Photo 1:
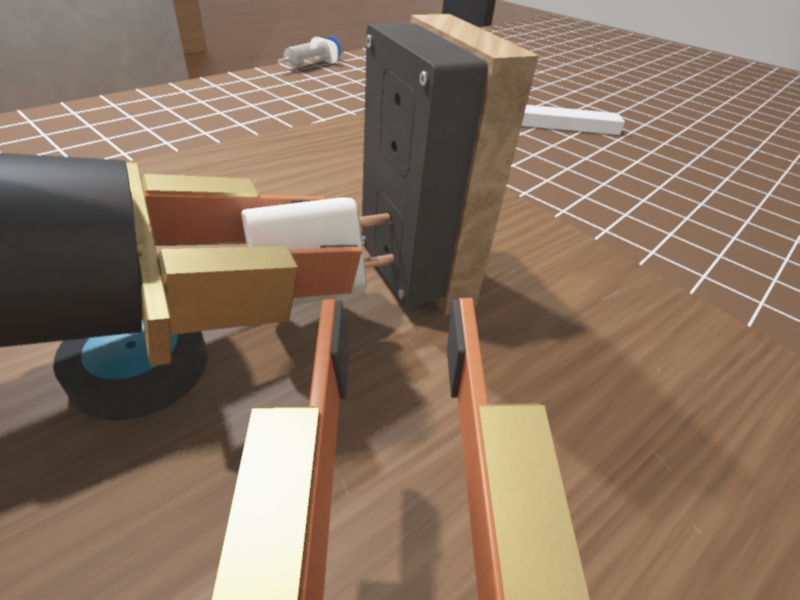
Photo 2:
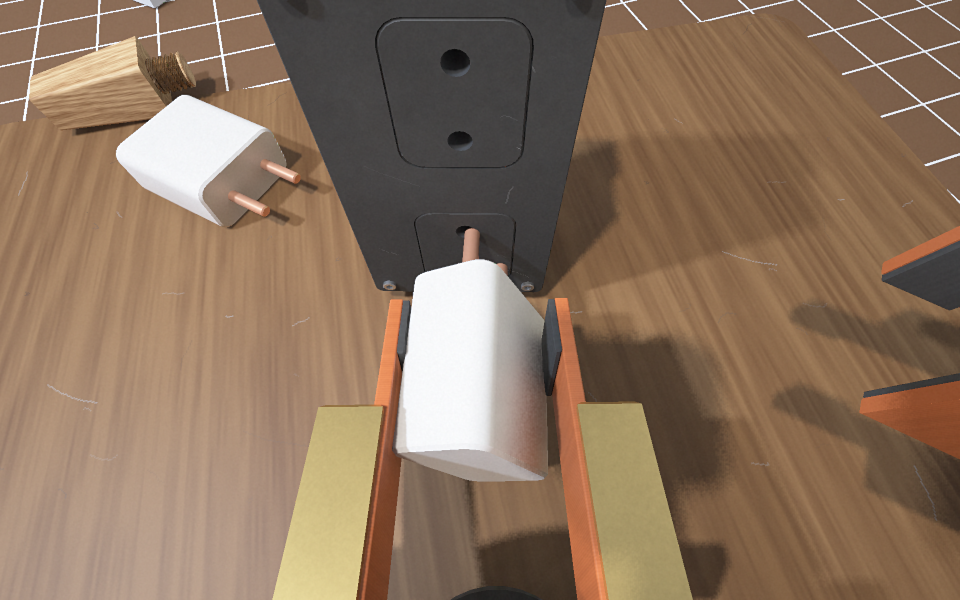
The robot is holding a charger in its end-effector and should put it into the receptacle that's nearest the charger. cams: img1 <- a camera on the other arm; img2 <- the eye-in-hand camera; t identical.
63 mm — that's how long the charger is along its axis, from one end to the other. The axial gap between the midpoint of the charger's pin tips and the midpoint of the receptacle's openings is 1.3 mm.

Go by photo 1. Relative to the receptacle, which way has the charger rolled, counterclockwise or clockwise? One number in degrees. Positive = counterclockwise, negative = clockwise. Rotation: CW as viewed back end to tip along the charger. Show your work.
Across its tip, its midline runs from (388, 213) to (393, 262)
Matched to the receptacle, that would run from (393, 216) to (389, 258)
So it's rolled about 27° counterclockwise
So: 27
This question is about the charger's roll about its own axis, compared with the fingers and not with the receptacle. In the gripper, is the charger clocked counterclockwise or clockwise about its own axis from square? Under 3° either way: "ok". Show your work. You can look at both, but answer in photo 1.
Across its tip, its midline runs from (388, 213) to (393, 262)
Square in the fingers, that would run from (393, 216) to (389, 258)
So it's rolled about 27° counterclockwise
So: Counterclockwise
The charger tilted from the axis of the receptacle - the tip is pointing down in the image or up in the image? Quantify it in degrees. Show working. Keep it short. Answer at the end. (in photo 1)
Tip at (391, 238)
10 mm back along its center line: (371, 241)
If it were straight, that would be at (371, 242)
The difference has a component of 0.8 px up in the image
At about 2.21 px/mm, that's 0.8 / 2.21 = 0.4 mm
Its back end leans asin(0.4 / 10) = 2° that way, so its tip points down in the image
So: Down, 2°
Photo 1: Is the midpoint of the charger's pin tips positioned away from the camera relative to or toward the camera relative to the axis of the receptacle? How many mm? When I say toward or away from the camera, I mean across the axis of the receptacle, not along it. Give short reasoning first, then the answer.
Photo 1: tip at (391, 238), receptacle at (387, 234)
Photo 2: tip at (487, 249), receptacle at (466, 250)
Let g be the gap along the axis, d the offset away from photo 1's camera, and s the offset downward in photo 1
s ≈ 2.1 mm
In photo 1 it looks -1.2 mm out along the axis: 0.93 g + 0.37 d = -1.2
In photo 2 it looks 6.2 mm across the axis (right is positive): -0.77 d + 0.64 s = 6.2
Solving: g = 1.2 mm, d = -6.3 mm
So: Toward, 6.3 mm
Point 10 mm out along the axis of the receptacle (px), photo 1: (368, 238)
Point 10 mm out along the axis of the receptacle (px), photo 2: (465, 278)
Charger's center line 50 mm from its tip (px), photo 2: (478, 413)
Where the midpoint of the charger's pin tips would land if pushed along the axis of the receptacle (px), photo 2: (487, 246)
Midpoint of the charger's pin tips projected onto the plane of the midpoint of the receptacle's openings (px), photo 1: (393, 238)
